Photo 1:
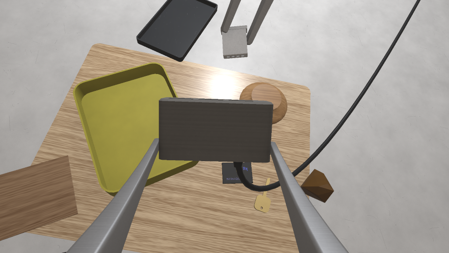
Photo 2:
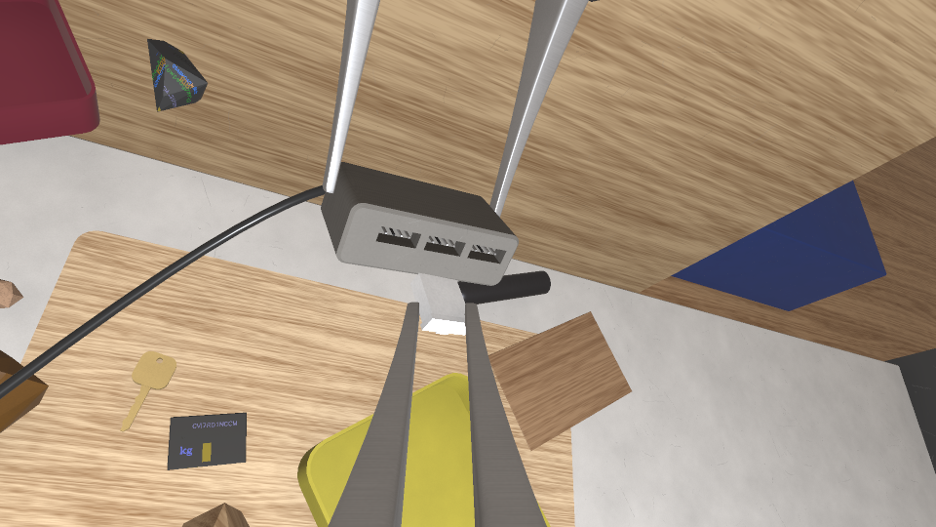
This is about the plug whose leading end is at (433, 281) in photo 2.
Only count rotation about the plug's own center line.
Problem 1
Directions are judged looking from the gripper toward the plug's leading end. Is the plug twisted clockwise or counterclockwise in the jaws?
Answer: clockwise
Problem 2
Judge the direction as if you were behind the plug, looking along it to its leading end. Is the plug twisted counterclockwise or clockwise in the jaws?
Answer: clockwise
